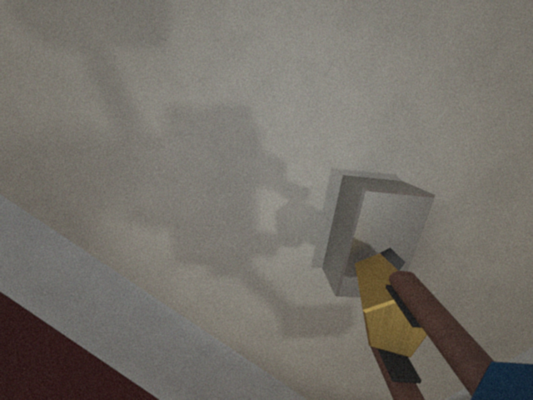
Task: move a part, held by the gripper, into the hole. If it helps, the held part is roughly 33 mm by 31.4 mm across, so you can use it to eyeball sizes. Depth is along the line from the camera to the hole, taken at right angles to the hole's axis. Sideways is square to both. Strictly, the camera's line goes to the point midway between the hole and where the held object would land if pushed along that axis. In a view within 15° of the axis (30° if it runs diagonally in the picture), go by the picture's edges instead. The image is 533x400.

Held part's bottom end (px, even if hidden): (375, 273)
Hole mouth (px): (383, 266)
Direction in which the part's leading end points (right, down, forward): [0.27, -0.14, 0.95]
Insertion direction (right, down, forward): [-0.07, -0.34, 0.94]
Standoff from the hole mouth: 13 mm
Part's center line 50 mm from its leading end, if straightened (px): (416, 325)
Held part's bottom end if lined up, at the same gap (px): (392, 276)
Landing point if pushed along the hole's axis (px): (368, 264)
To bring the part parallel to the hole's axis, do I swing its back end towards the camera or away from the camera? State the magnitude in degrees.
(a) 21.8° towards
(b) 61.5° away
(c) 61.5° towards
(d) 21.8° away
d
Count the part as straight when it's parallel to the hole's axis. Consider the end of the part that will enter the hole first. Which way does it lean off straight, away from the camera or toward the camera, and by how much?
Away from the camera, 21.8°
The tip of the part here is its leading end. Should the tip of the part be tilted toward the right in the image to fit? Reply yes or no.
no
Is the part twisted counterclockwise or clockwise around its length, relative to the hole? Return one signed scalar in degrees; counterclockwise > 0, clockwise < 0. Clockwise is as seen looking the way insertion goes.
1.6
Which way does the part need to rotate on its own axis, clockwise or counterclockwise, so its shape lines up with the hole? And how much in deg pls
Clockwise, 1.6°
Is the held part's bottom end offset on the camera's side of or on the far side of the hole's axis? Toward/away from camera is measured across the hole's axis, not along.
Camera's side
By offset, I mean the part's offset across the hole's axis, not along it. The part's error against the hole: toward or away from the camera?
Toward
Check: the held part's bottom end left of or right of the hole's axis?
Left
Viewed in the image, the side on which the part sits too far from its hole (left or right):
Left
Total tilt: 23.0°
